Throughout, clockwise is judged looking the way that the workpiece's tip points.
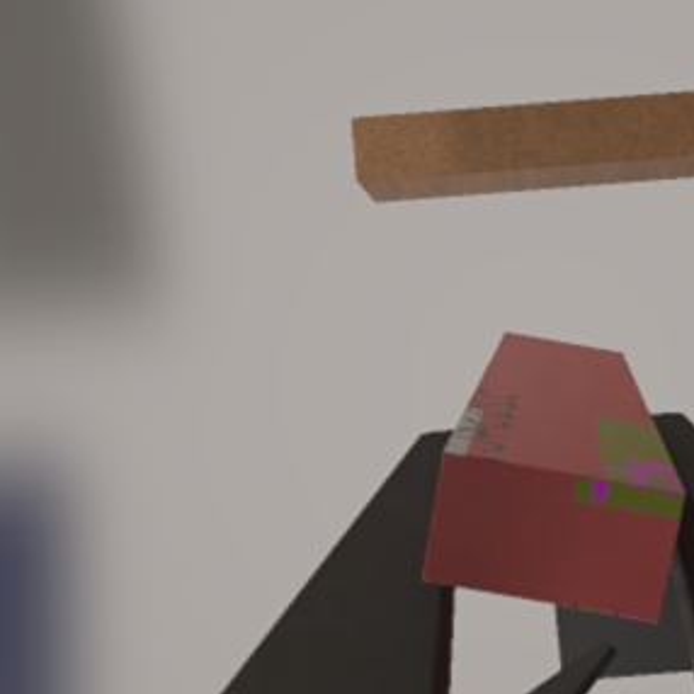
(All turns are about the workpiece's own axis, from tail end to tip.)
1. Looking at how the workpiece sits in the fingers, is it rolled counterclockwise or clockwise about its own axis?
Clockwise
